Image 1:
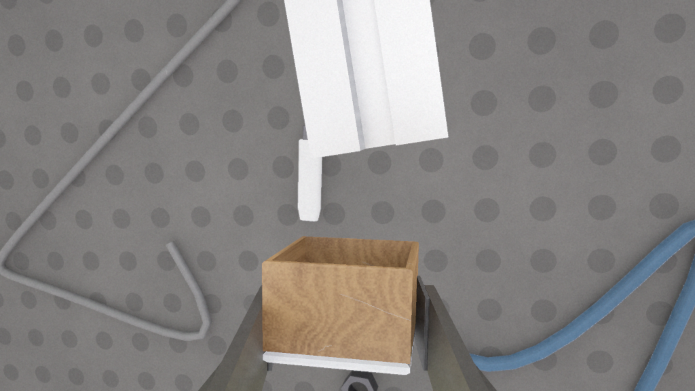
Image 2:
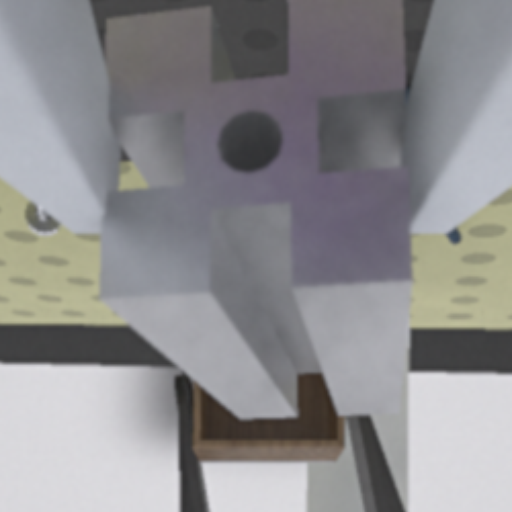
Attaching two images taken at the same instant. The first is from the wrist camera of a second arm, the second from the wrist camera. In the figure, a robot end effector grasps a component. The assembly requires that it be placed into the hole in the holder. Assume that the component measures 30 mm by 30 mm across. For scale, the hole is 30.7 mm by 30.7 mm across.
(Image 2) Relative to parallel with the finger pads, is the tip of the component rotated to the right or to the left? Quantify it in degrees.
right, 10°

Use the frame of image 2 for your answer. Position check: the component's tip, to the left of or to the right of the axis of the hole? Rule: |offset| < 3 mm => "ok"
right

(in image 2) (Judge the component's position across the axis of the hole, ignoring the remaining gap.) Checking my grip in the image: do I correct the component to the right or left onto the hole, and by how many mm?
Left, 9 mm

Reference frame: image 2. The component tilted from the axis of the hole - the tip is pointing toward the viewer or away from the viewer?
away

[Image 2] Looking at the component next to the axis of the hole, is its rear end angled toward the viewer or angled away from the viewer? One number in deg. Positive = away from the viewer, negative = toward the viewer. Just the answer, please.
-5

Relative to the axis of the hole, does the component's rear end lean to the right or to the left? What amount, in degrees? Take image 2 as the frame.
left, 9°

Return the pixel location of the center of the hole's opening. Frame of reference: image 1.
[348, 250]

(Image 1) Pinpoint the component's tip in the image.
[384, 144]

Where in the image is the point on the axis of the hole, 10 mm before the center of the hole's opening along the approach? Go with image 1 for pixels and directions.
[349, 211]

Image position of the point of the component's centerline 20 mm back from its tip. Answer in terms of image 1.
[372, 61]

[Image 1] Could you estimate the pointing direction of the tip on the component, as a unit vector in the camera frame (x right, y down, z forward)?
[0.16, 0.98, 0.12]

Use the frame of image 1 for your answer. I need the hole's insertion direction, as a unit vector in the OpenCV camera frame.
[-0.01, 1.00, 0.10]

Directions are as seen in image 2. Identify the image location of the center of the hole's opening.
[268, 373]

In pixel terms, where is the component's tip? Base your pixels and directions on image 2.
[316, 339]

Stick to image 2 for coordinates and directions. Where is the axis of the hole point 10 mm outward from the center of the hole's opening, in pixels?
[269, 360]

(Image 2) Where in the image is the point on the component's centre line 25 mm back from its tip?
[303, 298]

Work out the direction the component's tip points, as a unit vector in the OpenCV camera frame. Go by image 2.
[0.17, 0.14, 0.98]

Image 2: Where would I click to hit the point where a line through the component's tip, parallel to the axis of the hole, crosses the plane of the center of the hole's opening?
[307, 376]

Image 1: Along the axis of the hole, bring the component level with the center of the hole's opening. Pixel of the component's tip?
[382, 252]
